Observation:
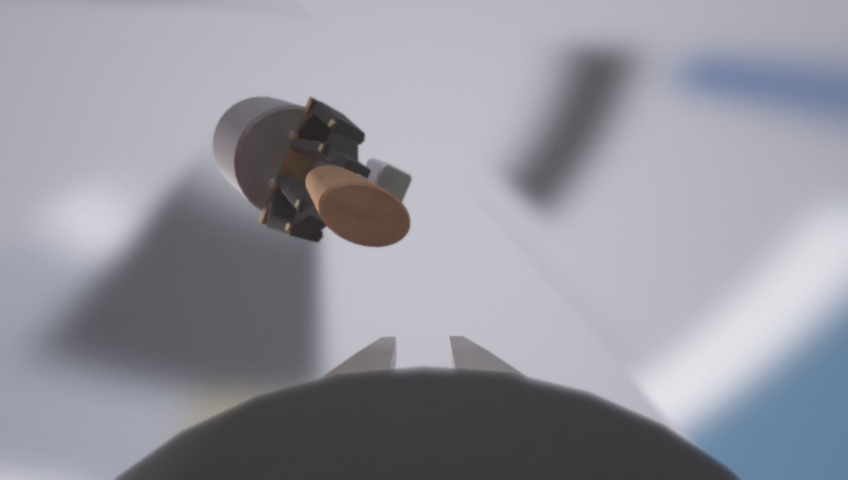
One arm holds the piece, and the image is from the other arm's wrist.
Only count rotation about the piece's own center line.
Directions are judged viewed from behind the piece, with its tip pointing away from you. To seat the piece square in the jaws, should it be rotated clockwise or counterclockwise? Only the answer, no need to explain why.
counterclockwise
